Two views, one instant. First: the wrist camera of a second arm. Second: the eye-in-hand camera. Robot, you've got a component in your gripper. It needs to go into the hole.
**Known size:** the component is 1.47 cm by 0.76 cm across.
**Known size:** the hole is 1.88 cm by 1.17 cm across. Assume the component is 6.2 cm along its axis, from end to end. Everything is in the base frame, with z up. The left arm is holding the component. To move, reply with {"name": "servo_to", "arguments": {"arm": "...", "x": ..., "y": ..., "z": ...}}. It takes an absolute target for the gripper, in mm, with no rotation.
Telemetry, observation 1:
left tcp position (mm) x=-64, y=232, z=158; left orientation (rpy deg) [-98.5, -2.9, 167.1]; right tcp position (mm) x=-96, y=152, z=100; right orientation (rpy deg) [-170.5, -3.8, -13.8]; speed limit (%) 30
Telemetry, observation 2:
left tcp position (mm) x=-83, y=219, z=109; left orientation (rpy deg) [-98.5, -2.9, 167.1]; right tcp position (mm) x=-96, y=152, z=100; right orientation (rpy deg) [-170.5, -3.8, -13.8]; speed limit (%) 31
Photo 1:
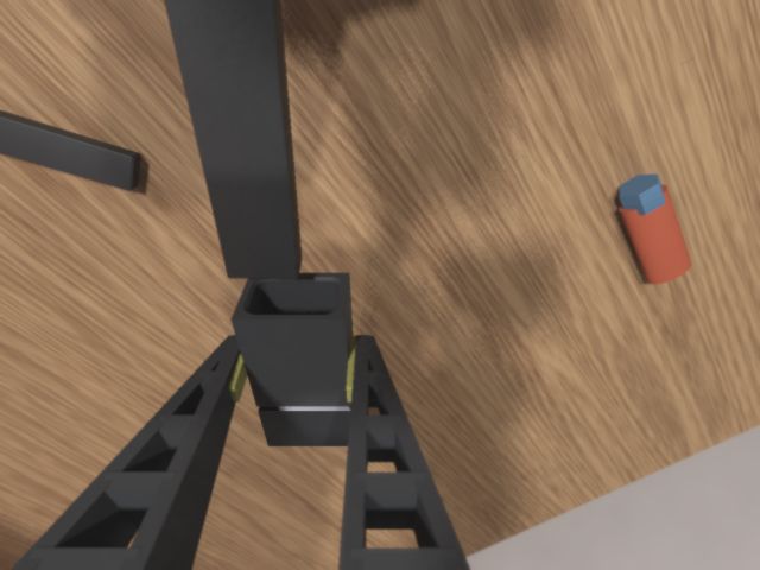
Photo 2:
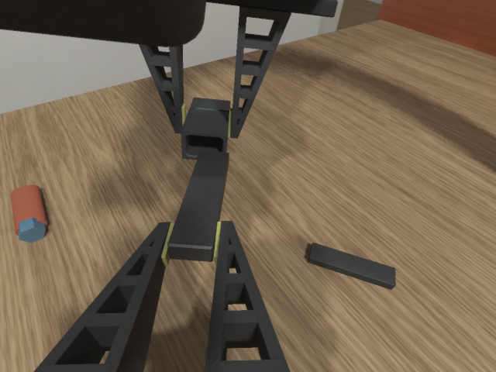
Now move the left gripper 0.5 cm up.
{"name": "servo_to", "arguments": {"arm": "left", "x": -83, "y": 219, "z": 114}}
